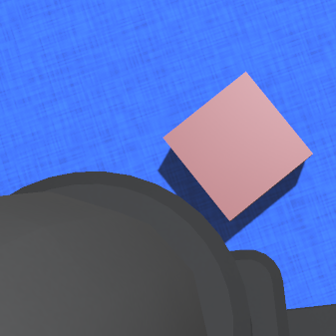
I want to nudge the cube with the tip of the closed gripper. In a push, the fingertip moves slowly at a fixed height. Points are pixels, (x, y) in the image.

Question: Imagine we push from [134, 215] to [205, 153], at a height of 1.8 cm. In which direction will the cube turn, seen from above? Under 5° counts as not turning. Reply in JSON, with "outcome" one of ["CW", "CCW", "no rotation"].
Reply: {"outcome": "CW"}
